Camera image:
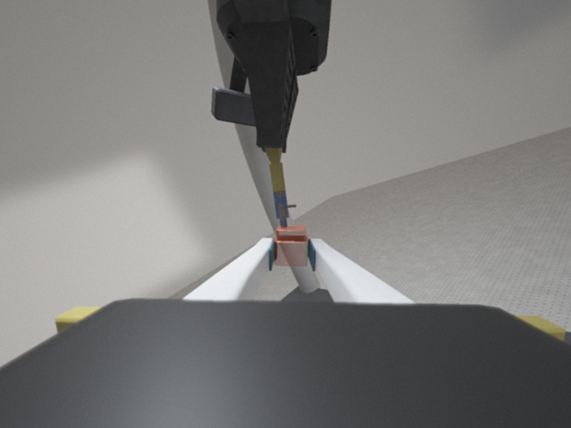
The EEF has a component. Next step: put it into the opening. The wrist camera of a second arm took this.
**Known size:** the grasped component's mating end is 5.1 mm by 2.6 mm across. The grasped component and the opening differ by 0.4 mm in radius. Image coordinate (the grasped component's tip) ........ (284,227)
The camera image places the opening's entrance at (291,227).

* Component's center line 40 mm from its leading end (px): (275,164)
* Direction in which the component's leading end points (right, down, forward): [0.13, 0.97, 0.21]
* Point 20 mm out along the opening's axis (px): (292,197)

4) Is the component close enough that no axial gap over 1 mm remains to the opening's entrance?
Yes
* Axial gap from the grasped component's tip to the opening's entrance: 0.0004 m
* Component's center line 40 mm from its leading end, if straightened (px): (284,164)
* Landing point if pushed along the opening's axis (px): (284,228)

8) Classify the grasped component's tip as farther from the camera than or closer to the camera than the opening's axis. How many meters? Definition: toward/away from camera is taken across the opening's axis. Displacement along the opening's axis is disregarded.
Hard to tell from this view: probably between 0.0080 m closer and 0.0070 m farther. A closer look or another angle would help.

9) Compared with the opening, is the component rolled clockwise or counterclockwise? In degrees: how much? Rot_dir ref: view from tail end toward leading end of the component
Unclear from this view: somewhere between 49 degrees clockwise and 12 degrees counterclockwise. I'd look again from closer, or from another side.

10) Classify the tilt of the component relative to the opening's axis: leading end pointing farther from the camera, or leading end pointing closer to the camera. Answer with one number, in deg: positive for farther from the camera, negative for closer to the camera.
-2

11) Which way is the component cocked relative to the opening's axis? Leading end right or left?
Right

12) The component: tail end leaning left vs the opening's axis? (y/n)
Yes

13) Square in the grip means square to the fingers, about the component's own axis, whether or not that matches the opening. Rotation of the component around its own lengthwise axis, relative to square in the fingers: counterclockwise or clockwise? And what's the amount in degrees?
Hard to tell from this view: somewhere between 76 degrees clockwise and 15 degrees clockwise. A closer look or another angle would help.
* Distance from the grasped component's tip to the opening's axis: 0.0052 m
